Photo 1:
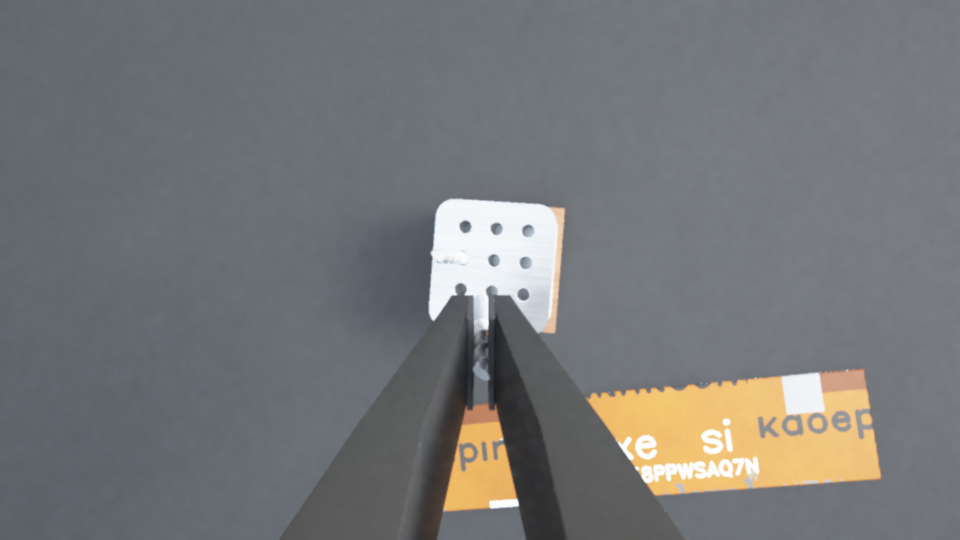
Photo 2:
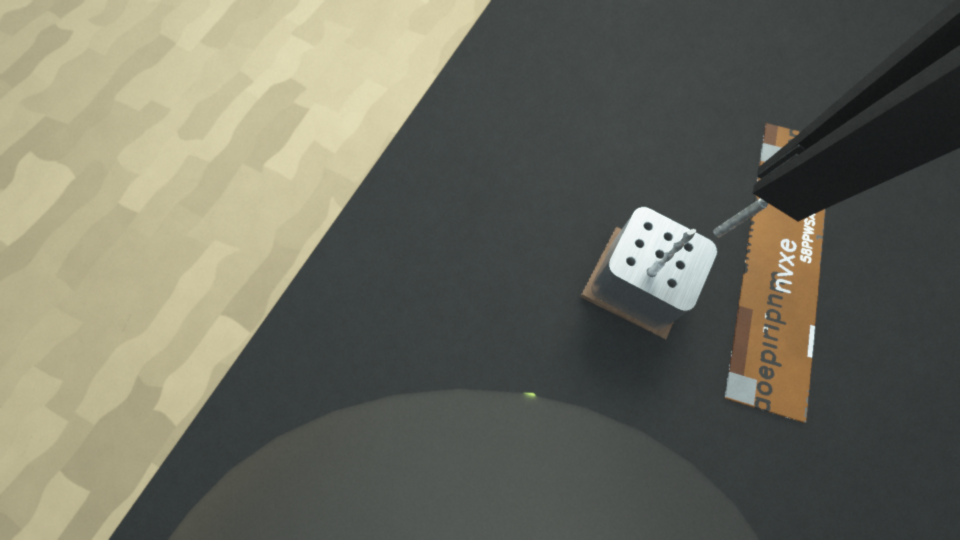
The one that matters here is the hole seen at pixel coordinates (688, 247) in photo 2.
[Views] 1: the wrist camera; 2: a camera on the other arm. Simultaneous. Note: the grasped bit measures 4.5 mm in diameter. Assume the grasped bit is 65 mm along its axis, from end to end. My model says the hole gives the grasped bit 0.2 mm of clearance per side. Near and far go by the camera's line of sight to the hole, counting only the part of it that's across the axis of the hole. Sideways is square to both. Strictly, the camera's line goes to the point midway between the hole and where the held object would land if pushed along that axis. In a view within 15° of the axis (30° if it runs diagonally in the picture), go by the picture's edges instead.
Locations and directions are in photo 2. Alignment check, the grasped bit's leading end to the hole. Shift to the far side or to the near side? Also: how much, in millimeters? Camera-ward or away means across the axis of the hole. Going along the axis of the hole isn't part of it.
9.8 mm to the far side

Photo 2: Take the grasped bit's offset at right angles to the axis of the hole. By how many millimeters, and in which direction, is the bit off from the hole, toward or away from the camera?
9.8 mm toward the camera

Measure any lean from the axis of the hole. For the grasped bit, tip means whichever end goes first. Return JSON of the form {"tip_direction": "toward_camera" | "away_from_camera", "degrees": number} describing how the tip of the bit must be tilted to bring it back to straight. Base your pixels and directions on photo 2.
{"tip_direction": "away_from_camera", "degrees": 11}

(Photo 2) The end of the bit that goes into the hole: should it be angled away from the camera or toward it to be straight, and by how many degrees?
Away from the camera, 11°

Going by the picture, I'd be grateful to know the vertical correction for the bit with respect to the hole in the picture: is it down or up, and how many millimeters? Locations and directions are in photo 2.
Up, 4.5 mm
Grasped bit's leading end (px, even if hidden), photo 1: (480, 300)
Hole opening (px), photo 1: (523, 294)
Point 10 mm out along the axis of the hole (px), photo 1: (521, 295)
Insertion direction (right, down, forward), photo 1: [0.13, -0.01, 0.99]
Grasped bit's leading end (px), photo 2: (716, 233)
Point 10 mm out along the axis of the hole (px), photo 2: (696, 239)
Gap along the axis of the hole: 38.0 mm
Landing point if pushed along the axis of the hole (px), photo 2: (683, 264)
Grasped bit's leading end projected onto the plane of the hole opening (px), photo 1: (494, 295)

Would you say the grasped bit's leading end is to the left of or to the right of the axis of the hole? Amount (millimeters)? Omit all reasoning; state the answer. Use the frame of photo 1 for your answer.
10.8 mm left

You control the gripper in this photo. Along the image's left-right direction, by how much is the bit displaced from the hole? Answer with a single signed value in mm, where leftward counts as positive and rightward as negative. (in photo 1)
+10.8 mm
